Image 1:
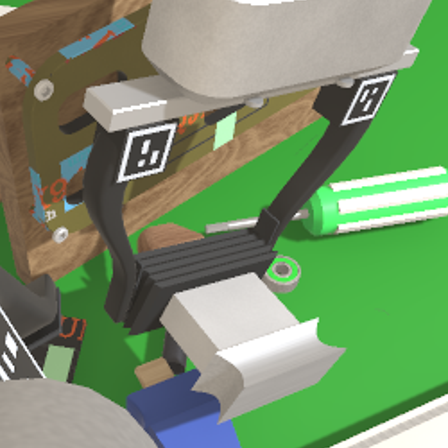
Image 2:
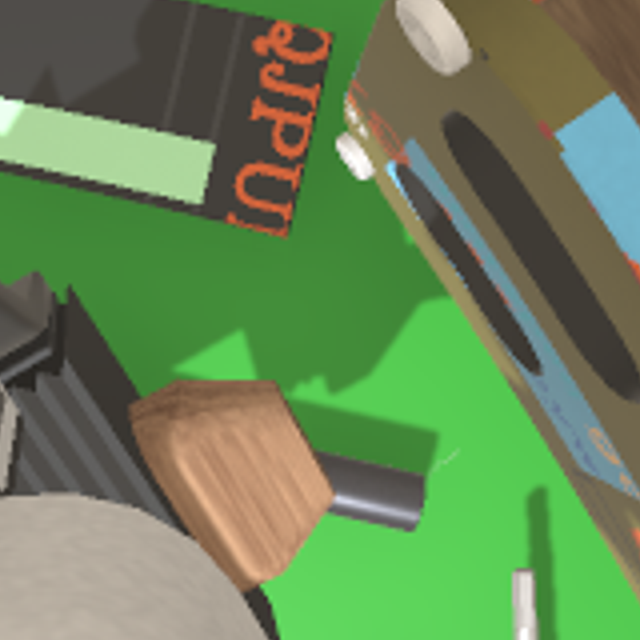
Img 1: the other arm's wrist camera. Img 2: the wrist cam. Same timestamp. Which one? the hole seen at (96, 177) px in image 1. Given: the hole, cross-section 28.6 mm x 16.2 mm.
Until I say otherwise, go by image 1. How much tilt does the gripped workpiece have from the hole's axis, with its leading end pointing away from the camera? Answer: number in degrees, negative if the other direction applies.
1
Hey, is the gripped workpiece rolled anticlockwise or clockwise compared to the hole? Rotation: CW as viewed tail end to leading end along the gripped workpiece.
clockwise
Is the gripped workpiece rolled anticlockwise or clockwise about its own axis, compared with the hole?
clockwise
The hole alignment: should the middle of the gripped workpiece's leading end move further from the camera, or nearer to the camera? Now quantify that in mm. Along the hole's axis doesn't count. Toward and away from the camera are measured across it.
14.7 mm nearer
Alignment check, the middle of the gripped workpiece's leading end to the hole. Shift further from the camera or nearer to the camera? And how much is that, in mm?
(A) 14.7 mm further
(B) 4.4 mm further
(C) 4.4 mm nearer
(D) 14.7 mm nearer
D
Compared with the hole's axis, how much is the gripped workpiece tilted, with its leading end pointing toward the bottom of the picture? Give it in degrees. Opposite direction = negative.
-6
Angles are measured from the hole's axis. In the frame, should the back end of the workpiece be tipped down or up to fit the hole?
up
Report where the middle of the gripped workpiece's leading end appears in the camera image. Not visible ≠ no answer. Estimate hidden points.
(155, 234)
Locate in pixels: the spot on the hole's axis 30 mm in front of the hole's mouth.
(148, 225)
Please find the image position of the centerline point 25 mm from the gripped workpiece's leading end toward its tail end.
(195, 281)
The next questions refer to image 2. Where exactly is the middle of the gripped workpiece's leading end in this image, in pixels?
(305, 438)
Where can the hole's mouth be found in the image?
(468, 270)
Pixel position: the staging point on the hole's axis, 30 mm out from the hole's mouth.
(250, 420)
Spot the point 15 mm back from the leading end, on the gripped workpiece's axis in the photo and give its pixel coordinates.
(199, 493)
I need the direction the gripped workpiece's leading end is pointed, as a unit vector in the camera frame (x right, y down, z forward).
[0.86, -0.47, -0.22]
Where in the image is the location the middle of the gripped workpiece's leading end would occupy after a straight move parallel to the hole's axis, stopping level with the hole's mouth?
(479, 318)
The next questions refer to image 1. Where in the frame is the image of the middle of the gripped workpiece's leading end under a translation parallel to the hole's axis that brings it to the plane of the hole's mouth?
(111, 193)
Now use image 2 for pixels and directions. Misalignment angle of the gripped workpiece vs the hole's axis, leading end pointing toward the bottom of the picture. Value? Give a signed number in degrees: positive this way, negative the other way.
6
